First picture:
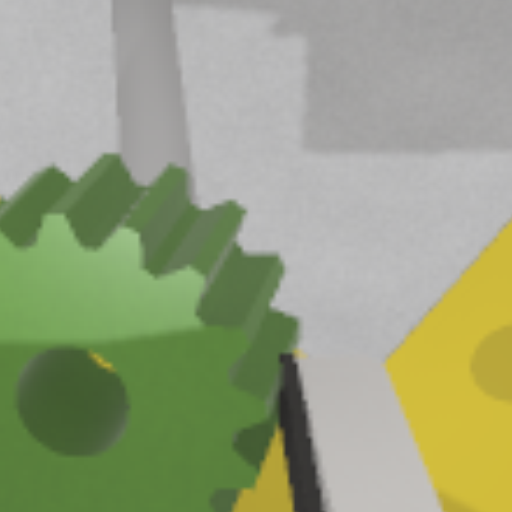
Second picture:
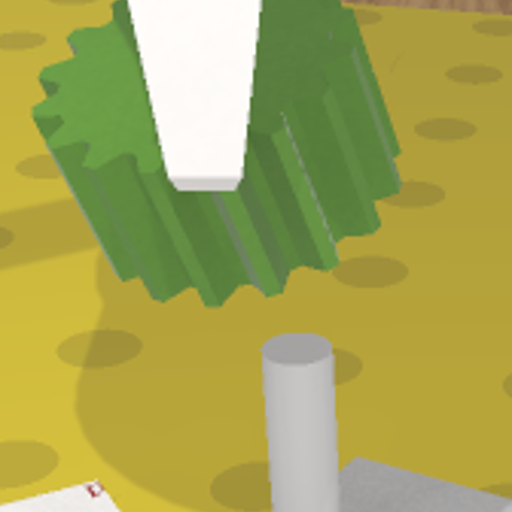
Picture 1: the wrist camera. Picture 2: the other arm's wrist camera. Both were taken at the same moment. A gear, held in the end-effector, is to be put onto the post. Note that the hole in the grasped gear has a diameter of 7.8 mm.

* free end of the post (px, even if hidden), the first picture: (162,228)
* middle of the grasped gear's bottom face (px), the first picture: (124,323)
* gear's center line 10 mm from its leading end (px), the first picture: (88,377)
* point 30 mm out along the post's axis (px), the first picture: (185,480)
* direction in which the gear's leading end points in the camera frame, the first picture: [0.29, -0.22, 0.93]
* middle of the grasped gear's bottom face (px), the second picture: (252,196)
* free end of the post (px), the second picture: (297,348)
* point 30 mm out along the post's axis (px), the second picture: (278,24)
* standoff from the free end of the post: 16 mm
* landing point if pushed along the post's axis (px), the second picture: (264,368)
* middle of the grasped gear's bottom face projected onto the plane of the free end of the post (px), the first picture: (118,200)
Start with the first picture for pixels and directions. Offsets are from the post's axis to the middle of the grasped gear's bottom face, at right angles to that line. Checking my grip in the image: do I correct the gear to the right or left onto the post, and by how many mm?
Right, 3 mm
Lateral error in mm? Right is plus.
-3 mm
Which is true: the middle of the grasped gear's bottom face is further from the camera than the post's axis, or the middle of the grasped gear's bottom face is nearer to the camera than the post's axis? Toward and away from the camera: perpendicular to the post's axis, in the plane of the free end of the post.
nearer
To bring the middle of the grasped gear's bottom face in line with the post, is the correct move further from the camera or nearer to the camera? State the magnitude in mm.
3 mm further
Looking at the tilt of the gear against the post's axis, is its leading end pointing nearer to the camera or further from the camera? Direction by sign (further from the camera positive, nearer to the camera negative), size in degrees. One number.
16
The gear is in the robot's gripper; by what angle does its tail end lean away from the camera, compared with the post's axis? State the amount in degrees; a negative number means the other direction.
-16
